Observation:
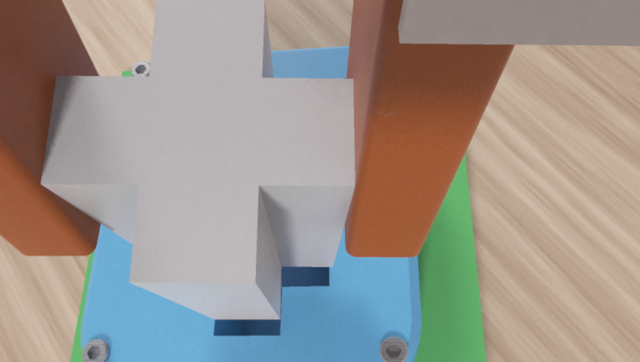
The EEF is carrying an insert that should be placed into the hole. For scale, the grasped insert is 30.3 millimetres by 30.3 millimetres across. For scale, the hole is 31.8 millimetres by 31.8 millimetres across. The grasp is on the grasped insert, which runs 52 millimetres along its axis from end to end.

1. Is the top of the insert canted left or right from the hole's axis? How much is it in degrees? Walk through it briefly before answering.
Tip at [250, 235]
50 mm back along its center line: [205, 135]
If it were straight, that would be at [144, 84]
The difference has a component of 64.0 px right
At about 9.25 px/mm, that's 64.0 / 9.25 = 6.9 mm
Its top leans asin(6.9 / 50) = 8° that way, so its tip points left
So: right, 8 degrees

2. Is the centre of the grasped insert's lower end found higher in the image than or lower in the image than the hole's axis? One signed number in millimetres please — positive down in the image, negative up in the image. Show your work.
Tip at [250, 235], hole at [251, 255]
Gap along the axis ≈ 11.6 mm
Pushed straight in, it lands at [263, 253]
Its miss has a component of 1.6 px up in the image
Scale that way ≈ 4.76 px/mm
Offset = 1.6 / 4.76 = 0.3 mm
So: -0.3

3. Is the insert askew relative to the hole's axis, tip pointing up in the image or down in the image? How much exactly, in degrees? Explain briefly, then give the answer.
Tip at [250, 235]
50 mm back along its center line: [205, 135]
If it were straight, that would be at [144, 84]
The difference has a component of 51.6 px down in the image
At about 8.29 px/mm, that's 51.6 / 8.29 = 6.2 mm
Its top leans asin(6.2 / 50) = 7° that way, so its tip points up in the image
So: up, 7 degrees

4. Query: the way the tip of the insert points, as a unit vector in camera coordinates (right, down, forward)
[-0.02, 0.29, 0.96]

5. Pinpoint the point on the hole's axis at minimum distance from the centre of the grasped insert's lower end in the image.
[237, 237]
